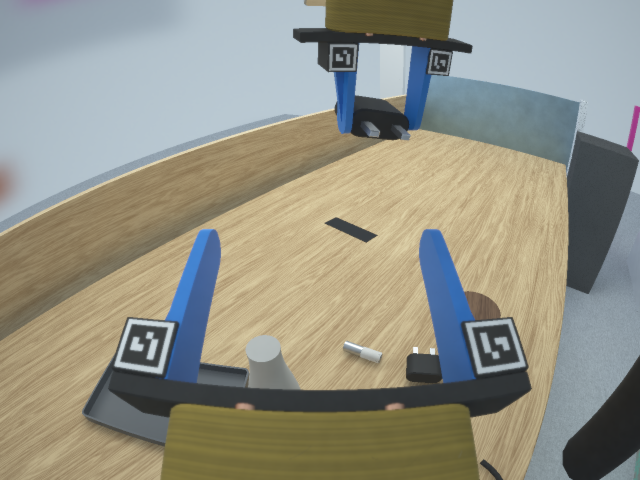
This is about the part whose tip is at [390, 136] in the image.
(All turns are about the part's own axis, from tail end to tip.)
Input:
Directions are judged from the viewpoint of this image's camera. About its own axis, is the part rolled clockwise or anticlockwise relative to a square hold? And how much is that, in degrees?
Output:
clockwise, 9 deg
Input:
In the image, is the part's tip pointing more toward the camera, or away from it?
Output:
toward
